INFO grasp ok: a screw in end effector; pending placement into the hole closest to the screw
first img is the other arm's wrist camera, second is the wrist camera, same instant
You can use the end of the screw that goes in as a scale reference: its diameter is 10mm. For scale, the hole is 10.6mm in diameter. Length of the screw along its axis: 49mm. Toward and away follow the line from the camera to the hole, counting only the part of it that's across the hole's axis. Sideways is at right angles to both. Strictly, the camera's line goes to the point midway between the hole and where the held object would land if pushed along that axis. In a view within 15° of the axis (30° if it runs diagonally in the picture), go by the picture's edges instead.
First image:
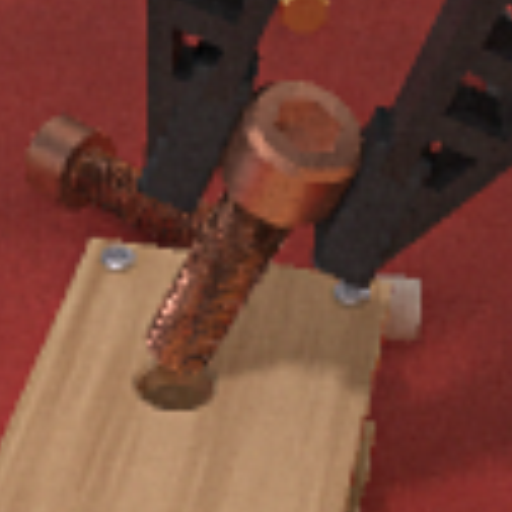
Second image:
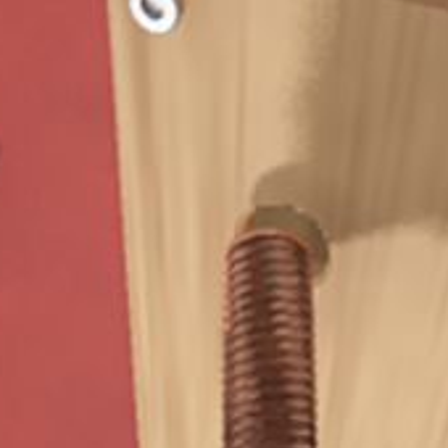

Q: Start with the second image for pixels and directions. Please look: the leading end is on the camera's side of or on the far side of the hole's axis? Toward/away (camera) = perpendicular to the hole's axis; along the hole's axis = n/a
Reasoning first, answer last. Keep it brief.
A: The second image: leading end at (268, 255), hole at (283, 248)
The first image: leading end at (178, 344), hole at (175, 383)
Let g be the gap along the axis, d the offset away from the second image's camera, and s the offset to the right in the second image
s ≈ -1.2 mm
In the second image it looks 1.4 mm out along the axis: 0.67 g + 0.75 d = 1.4
In the first image it looks 5.3 mm out along the axis: 0.77 g - 0.55 d - 0.32 s = 5.3
Solving: g = 4.7 mm, d = -2.3 mm
So: camera's side
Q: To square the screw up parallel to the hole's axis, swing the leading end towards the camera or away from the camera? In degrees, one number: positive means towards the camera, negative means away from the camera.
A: -6
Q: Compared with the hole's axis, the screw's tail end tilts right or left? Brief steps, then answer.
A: Leading end at (268, 255)
20 mm back along its center line: (269, 413)
If it were straight, that would be at (201, 376)
The difference has a component of 78.5 px right
At about 9.91 px/mm, that's 78.5 / 9.91 = 7.9 mm
Its tail end leans asin(7.9 / 20) = 23° that way, so its leading end points left
So: right
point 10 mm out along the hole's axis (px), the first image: (177, 326)
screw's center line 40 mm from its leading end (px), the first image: (281, 170)
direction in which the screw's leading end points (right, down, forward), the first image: [-0.27, 0.56, 0.78]
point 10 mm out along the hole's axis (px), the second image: (253, 303)
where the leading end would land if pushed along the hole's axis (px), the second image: (282, 229)
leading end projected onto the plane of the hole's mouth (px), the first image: (177, 371)
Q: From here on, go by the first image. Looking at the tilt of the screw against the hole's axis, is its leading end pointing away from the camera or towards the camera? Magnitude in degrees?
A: away, 17 degrees
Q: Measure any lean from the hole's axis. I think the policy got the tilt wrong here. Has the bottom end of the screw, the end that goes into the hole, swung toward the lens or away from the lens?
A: away
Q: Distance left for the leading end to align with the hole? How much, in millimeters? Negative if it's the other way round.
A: +0.2
